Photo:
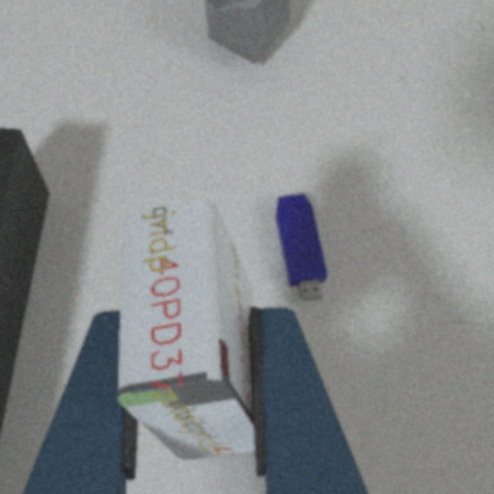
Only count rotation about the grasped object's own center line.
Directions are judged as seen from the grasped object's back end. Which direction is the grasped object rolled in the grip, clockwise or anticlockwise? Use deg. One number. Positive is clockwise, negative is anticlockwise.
-15
